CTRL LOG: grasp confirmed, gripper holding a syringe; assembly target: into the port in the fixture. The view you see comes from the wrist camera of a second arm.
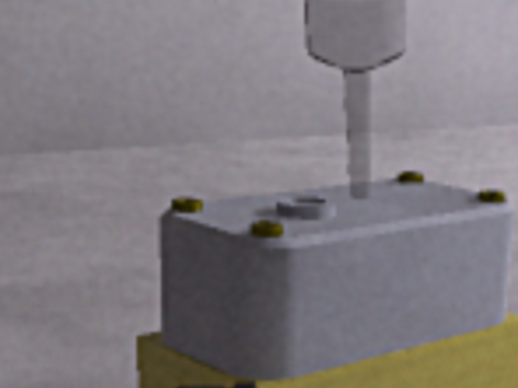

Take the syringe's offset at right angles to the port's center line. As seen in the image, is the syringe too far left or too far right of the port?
Too far right

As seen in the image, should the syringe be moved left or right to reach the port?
Left

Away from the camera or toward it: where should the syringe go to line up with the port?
Away from it

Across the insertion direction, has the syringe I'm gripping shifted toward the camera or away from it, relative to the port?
It has shifted toward the camera.

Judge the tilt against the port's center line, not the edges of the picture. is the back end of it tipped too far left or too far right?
left

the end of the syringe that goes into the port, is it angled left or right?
right
